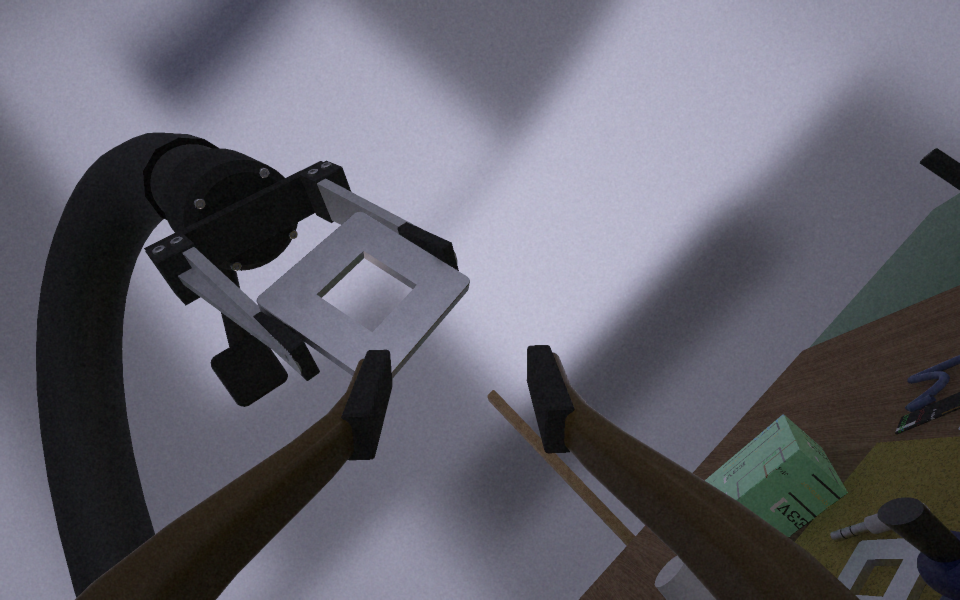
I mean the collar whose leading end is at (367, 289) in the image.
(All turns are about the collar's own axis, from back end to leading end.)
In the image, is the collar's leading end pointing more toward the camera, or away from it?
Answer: Toward
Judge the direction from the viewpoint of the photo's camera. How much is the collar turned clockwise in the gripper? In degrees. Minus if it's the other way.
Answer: -12
